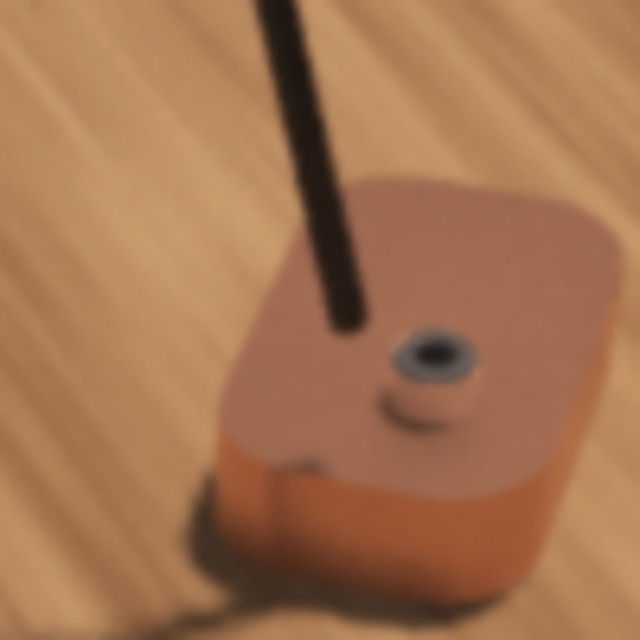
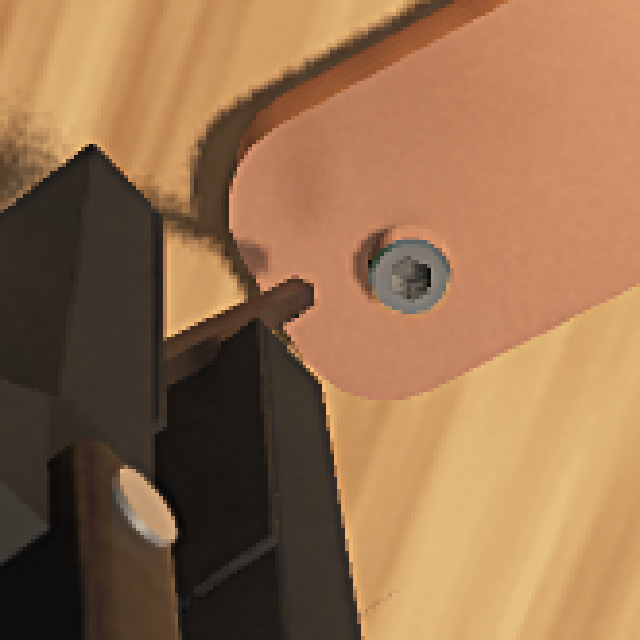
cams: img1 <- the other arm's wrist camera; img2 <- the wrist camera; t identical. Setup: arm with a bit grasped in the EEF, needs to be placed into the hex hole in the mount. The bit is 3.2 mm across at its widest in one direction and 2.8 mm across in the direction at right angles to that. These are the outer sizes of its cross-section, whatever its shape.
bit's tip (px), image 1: [351, 326]
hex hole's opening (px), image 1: [435, 353]
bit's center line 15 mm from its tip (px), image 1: [307, 139]
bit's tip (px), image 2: [297, 296]
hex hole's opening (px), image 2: [410, 279]
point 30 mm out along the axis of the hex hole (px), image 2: [409, 413]
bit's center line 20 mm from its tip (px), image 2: [252, 319]
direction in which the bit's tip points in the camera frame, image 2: [0.21, -0.08, 0.97]
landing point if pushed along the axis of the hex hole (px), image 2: [300, 270]
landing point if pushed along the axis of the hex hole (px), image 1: [345, 400]

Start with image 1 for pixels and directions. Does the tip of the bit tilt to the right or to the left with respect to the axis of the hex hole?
right

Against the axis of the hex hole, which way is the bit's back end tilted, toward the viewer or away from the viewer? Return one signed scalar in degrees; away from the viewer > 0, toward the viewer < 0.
4

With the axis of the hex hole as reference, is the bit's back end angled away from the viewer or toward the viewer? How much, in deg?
4° away

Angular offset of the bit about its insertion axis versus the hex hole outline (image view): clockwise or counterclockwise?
counterclockwise

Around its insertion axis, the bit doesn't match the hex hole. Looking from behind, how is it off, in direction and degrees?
Counter-clockwise by 9°

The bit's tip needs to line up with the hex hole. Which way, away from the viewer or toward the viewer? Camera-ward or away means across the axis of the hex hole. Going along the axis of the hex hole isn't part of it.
away
